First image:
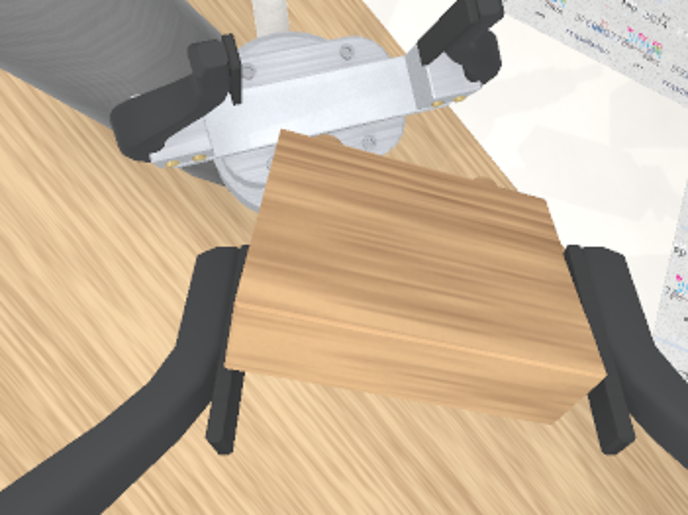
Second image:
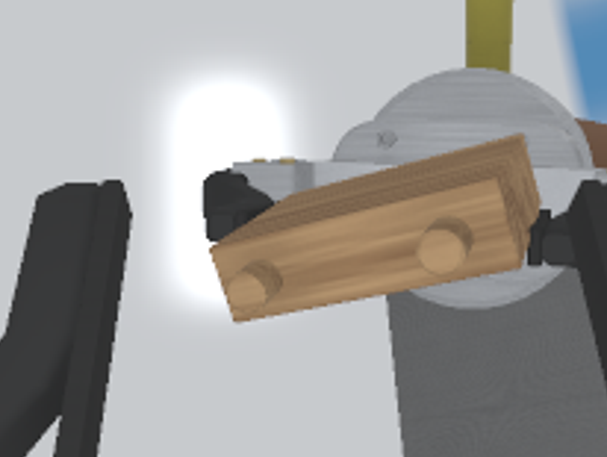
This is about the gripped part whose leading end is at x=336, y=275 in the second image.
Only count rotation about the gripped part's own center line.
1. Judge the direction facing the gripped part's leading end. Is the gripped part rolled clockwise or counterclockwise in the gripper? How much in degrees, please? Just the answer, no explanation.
Counterclockwise, 17 deg
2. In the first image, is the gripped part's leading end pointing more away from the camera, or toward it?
Away
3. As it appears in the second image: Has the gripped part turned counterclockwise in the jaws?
Yes
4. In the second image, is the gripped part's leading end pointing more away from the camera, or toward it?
Toward
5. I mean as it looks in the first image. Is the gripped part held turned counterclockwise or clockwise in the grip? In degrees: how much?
Clockwise, 17 deg
